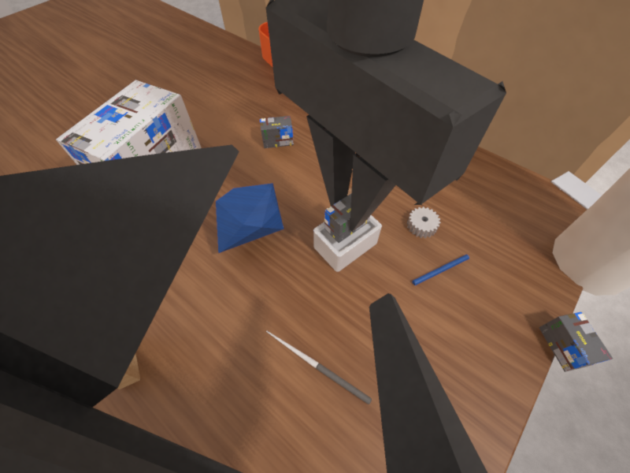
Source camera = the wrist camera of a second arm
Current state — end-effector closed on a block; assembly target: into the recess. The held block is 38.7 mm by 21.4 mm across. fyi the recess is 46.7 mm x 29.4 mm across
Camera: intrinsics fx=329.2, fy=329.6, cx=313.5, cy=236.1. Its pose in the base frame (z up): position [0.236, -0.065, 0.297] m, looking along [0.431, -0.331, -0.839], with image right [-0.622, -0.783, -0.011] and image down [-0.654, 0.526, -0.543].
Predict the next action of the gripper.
It's lined up and straight, so slide it straight in.
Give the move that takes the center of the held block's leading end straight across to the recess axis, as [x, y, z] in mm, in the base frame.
[-1.8, -0.1, 0.0]
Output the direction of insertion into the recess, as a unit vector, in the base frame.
[0.00, 0.00, -1.00]
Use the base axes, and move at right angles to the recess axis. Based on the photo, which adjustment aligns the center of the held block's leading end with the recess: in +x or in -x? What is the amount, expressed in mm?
-x, 1.8 mm
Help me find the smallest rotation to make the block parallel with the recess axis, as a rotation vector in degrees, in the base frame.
[0, 0, 0]
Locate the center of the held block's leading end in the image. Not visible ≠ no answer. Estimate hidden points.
[346, 225]
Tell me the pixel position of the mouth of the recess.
[347, 227]
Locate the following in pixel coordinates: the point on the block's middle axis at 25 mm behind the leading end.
[348, 210]
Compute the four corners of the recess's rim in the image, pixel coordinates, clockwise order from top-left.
[319, 230], [355, 206], [375, 225], [339, 250]
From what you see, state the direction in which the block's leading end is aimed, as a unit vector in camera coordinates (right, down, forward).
[0.01, 0.54, 0.84]
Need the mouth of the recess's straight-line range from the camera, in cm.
32.4 cm
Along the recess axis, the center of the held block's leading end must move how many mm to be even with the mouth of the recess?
1.3 mm
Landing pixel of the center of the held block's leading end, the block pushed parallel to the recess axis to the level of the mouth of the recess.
[346, 226]
